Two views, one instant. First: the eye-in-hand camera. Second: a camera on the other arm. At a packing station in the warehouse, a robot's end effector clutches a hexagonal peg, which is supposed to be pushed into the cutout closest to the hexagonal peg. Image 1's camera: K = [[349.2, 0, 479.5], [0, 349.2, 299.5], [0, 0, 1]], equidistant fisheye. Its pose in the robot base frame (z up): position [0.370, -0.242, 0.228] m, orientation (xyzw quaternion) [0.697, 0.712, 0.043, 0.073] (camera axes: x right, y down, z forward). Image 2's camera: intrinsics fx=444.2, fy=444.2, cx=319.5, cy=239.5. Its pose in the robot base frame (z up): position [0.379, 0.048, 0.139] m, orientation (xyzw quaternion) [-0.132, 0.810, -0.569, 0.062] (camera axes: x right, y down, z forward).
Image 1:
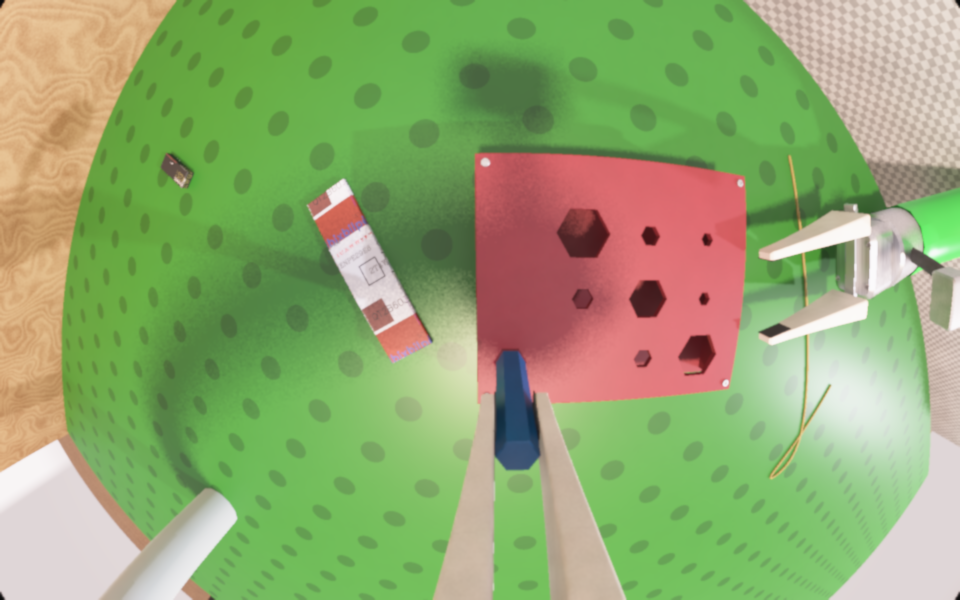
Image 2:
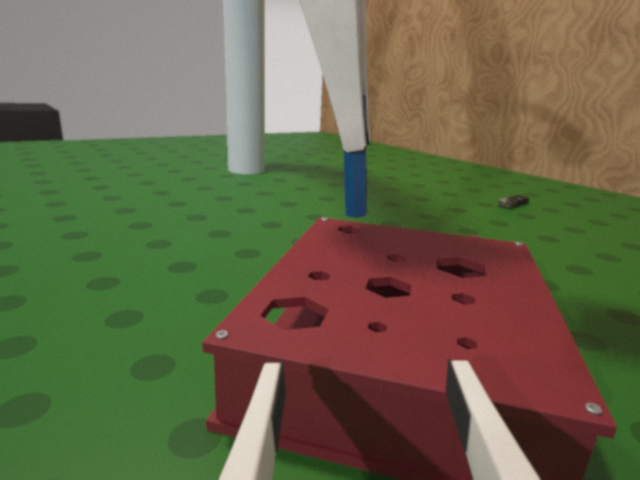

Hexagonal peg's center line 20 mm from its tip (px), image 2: [355, 185]
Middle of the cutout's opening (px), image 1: [509, 362]
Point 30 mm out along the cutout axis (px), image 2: [352, 185]
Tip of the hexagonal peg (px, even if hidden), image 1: [510, 362]

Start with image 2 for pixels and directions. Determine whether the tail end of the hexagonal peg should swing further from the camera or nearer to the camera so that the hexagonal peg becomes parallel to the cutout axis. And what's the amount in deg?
1.0° nearer
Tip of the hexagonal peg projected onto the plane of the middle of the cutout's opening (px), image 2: [355, 230]
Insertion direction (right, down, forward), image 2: [-0.05, 0.94, 0.35]
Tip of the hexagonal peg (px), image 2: [356, 214]
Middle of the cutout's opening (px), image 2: [349, 229]

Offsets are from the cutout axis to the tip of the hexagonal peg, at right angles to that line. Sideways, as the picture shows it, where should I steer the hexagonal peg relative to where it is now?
Further left
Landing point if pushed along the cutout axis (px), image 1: [509, 355]
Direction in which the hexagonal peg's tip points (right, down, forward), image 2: [0.05, 0.95, 0.32]

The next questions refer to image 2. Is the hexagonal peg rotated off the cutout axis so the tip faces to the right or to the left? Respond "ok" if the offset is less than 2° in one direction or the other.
Right

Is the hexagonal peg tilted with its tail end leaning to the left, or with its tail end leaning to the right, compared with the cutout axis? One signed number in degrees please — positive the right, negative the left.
-5.6

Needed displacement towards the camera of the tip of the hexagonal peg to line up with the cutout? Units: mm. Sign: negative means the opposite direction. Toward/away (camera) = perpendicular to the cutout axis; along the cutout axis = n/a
-1
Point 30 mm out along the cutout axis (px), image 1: [511, 383]
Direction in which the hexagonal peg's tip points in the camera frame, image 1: [0.05, -0.26, 0.96]
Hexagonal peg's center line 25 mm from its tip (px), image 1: [512, 385]

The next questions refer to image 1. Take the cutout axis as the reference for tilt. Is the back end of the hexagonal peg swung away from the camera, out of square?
Yes

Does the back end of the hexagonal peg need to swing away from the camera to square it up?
No
